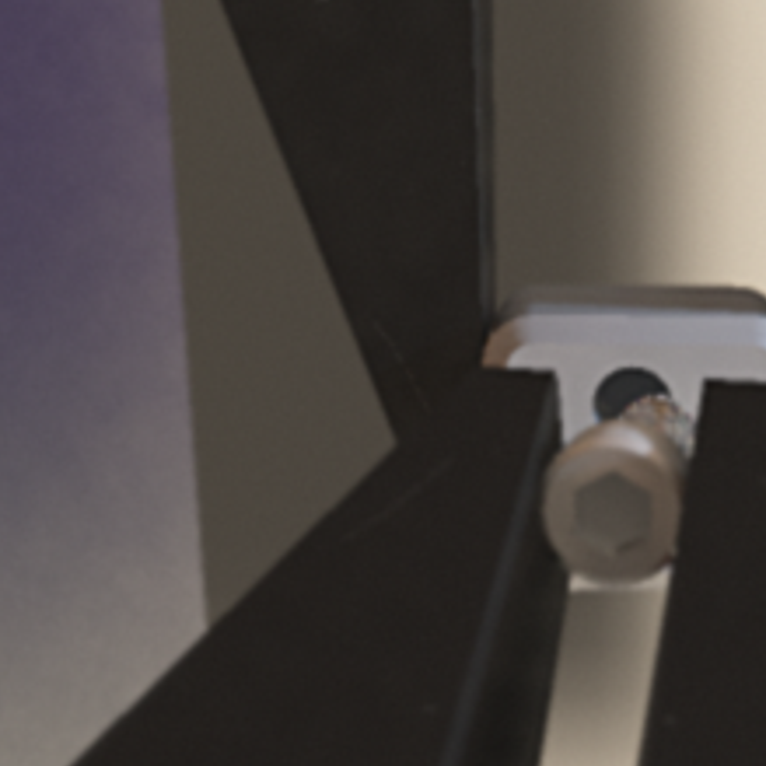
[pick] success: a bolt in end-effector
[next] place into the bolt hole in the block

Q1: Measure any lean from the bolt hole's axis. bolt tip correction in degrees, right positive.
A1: -7
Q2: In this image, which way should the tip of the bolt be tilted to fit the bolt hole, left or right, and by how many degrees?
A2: Left, 7 degrees
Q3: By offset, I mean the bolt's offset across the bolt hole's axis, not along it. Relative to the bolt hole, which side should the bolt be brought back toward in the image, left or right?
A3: Left
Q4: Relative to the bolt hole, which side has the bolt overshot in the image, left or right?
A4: Right
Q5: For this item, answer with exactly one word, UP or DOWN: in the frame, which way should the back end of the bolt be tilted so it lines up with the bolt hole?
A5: DOWN
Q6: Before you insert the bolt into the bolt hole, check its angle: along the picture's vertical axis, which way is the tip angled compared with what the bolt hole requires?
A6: Down
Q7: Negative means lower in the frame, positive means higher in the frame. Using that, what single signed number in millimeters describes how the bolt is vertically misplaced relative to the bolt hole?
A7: +3.0 mm
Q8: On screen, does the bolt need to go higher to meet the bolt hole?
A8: No
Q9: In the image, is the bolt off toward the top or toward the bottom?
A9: Top
